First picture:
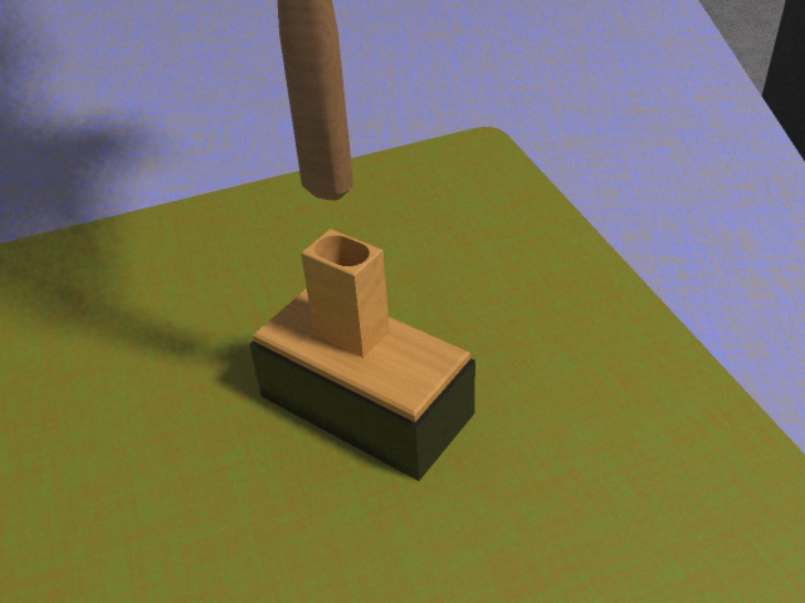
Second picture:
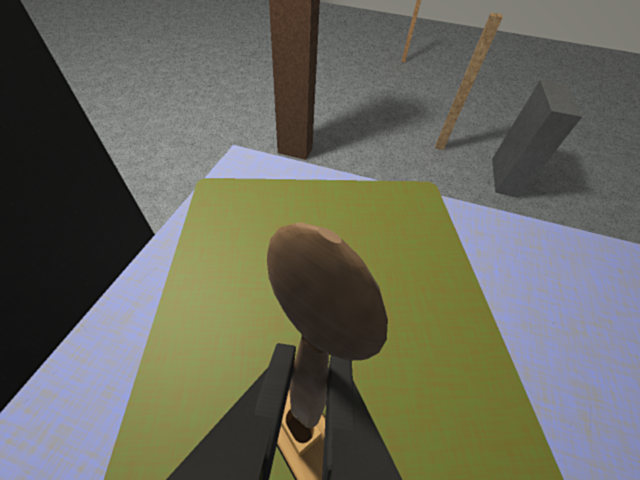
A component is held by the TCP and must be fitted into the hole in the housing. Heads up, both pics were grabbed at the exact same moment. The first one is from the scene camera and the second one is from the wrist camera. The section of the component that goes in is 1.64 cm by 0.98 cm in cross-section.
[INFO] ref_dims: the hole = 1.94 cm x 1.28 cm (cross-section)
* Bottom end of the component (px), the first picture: (328, 193)
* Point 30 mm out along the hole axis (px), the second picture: (300, 415)
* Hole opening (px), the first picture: (341, 250)
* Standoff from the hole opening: 24 mm
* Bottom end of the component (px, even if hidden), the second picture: (305, 413)
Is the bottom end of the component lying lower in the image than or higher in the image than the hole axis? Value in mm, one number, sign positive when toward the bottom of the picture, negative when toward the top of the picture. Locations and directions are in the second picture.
-2
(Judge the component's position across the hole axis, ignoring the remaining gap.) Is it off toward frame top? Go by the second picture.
Yes
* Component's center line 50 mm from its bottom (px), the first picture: (309, 39)
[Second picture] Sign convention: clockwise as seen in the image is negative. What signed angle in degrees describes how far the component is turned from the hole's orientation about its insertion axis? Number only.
16
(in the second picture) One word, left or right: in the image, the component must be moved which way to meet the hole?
left
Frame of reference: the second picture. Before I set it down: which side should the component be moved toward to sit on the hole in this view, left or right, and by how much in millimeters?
Left, 2 millimeters
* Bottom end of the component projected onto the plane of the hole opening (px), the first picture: (336, 255)
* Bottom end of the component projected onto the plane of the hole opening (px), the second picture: (304, 420)
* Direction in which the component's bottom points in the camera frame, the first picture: [0.05, 0.75, 0.66]
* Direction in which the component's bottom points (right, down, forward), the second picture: [-0.06, 0.63, 0.78]
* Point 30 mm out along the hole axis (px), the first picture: (332, 173)
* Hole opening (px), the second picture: (299, 424)
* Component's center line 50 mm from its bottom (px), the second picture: (308, 391)
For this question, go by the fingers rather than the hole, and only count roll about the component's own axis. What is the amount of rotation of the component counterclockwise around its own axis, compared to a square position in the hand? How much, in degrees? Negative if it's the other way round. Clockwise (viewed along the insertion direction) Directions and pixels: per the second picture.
-30
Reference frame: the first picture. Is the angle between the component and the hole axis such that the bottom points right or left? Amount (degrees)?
0°
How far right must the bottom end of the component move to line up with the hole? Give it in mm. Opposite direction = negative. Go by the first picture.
+2
